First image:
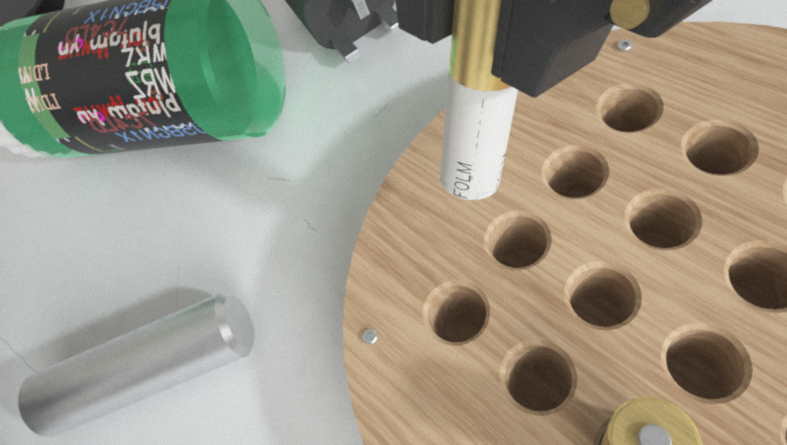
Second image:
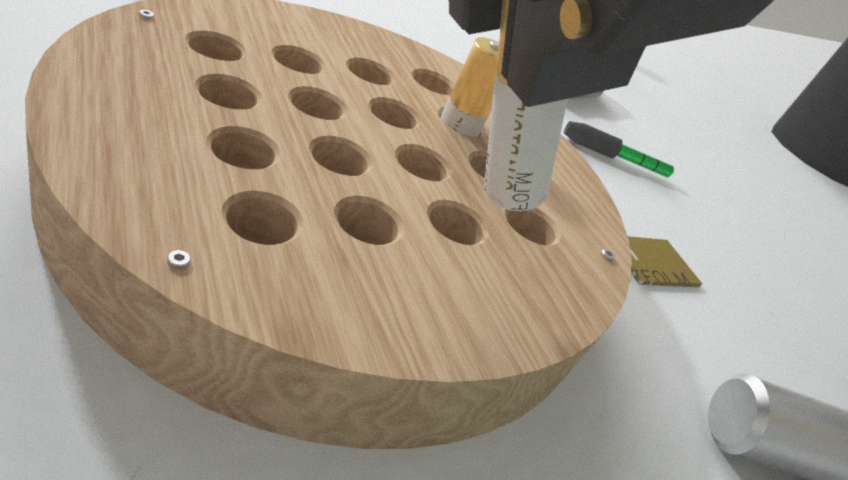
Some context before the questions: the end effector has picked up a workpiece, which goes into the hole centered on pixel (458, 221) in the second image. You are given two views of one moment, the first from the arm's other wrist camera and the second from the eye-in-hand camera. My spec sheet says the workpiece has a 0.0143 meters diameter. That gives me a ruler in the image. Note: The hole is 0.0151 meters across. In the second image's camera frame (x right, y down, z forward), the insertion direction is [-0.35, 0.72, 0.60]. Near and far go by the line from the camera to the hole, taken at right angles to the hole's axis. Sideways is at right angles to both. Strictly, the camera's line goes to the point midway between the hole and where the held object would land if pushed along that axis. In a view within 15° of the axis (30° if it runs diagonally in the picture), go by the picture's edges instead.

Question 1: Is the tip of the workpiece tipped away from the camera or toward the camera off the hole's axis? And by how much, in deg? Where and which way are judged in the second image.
away, 15°
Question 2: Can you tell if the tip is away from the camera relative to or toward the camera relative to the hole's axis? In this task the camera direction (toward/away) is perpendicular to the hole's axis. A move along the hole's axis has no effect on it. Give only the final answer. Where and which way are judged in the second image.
toward
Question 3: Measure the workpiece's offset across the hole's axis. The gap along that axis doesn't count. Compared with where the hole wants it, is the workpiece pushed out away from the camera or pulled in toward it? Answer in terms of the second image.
Pulled in
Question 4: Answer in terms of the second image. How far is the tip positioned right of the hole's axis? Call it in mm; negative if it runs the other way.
+8.4
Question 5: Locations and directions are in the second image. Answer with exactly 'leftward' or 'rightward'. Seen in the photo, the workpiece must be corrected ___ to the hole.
leftward
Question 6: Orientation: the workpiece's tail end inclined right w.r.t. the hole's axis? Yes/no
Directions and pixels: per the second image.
no
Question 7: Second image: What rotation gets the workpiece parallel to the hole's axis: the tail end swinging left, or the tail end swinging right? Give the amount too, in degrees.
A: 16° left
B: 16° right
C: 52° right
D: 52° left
B
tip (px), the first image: (469, 180)
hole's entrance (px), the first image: (517, 239)
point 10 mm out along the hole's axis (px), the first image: (513, 222)
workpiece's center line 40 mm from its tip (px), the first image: (491, 21)
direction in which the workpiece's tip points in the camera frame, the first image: [0.00, 0.68, 0.73]
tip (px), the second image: (515, 190)
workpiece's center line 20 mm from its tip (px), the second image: (527, 115)
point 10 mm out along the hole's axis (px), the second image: (473, 192)
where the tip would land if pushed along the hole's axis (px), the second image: (478, 253)
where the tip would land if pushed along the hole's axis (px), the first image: (481, 219)
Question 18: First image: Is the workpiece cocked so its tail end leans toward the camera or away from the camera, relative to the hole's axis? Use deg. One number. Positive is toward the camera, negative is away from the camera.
-13
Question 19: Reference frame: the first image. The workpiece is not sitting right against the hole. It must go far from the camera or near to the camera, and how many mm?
Near to the camera, by 8.6 mm.
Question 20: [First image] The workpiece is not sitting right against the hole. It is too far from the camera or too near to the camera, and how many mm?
Too far from the camera, by 8.6 mm.
